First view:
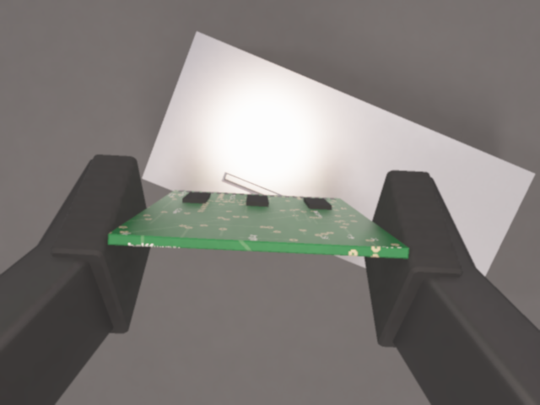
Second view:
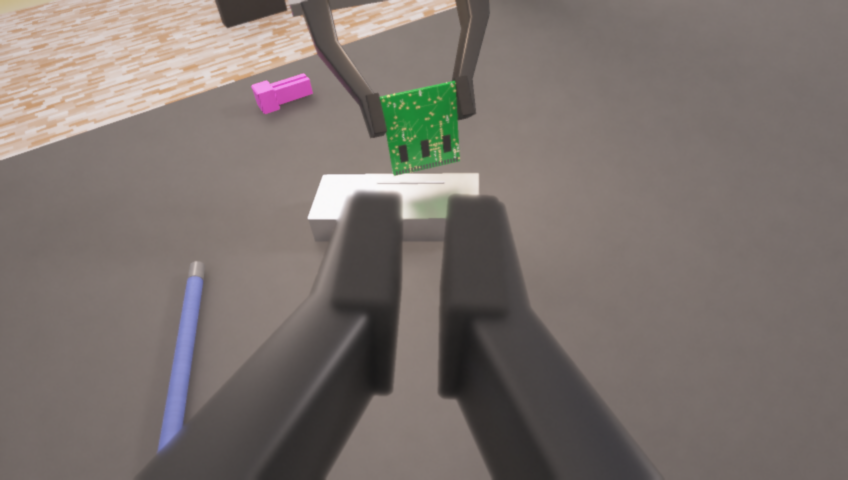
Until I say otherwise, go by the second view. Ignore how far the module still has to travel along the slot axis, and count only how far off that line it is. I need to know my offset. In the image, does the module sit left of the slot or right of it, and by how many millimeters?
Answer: Right of it, 11.6 mm
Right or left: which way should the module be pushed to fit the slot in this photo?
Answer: It should be pushed to the left.
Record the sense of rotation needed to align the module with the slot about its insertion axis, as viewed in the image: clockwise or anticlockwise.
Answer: clockwise
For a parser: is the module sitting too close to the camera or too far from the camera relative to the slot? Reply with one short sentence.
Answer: It is too close to the camera.
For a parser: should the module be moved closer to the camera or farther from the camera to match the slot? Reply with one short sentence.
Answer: It should be moved farther from the camera.
